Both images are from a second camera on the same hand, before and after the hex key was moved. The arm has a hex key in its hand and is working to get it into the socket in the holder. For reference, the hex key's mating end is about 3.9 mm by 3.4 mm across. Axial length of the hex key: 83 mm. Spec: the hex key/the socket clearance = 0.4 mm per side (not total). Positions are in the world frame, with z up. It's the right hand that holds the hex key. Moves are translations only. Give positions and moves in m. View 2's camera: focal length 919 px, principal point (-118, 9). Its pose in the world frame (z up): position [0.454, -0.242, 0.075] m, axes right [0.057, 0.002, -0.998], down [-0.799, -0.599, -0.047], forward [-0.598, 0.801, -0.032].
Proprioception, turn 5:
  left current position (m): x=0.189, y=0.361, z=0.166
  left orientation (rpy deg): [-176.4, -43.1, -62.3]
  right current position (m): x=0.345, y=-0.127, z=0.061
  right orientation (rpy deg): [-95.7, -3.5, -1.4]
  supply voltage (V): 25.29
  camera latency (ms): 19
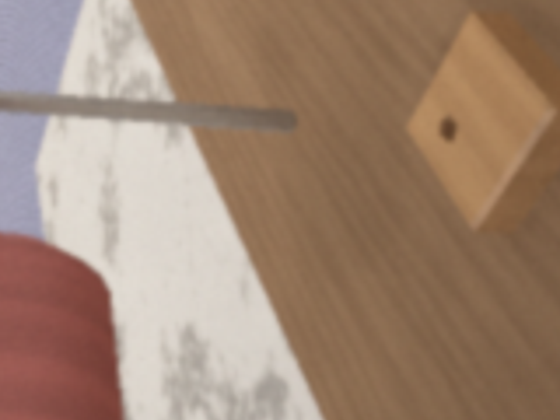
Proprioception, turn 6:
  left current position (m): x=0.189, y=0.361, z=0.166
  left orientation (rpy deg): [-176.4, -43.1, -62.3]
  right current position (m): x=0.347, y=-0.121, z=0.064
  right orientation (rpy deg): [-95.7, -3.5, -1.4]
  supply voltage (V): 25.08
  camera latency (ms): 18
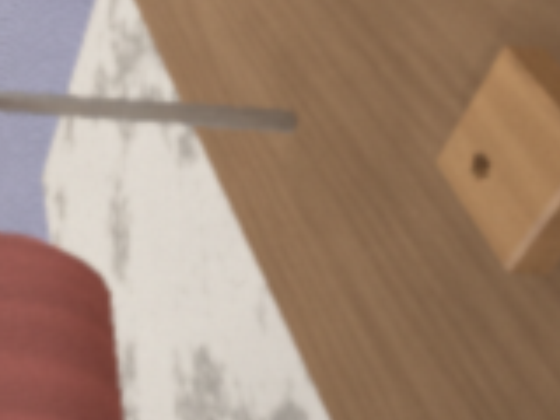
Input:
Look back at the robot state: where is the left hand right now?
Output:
x=0.189, y=0.361, z=0.166
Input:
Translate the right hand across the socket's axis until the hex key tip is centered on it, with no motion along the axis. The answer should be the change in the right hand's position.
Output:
x=-0.002, y=-0.007, z=0.000
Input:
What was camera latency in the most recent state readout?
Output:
18 ms
